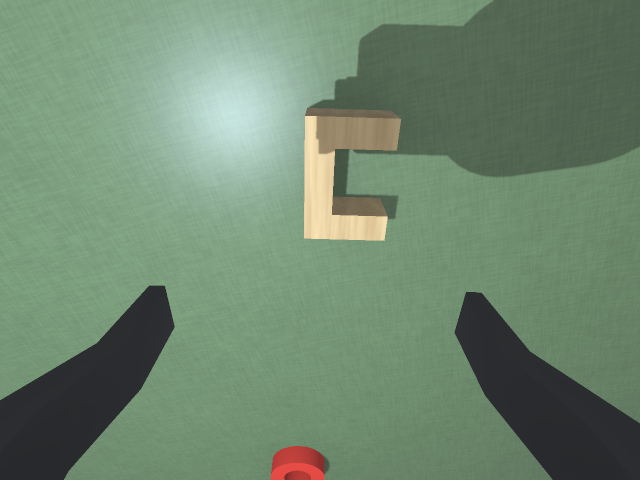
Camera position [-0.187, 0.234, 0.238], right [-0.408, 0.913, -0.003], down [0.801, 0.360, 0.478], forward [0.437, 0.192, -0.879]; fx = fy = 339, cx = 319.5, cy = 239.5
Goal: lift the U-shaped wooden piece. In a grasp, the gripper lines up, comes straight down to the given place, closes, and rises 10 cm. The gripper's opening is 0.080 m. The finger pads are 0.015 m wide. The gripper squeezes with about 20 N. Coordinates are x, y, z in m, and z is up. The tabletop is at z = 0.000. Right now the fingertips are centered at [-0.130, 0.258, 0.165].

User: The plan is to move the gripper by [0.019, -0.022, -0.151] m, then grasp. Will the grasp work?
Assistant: Yes.
